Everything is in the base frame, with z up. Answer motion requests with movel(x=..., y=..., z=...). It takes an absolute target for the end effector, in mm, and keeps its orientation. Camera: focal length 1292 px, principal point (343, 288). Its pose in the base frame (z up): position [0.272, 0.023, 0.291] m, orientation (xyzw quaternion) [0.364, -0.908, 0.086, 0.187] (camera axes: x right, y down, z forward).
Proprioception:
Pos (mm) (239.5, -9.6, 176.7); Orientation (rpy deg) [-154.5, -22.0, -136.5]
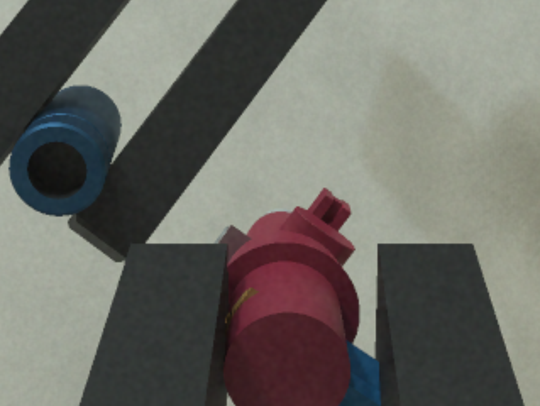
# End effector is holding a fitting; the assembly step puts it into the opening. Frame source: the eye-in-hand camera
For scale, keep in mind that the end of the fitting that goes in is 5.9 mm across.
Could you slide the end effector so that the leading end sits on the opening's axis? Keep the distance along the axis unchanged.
movel(x=262.3, y=3.1, z=171.0)
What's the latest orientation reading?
[-154.5, -22.0, -136.5]
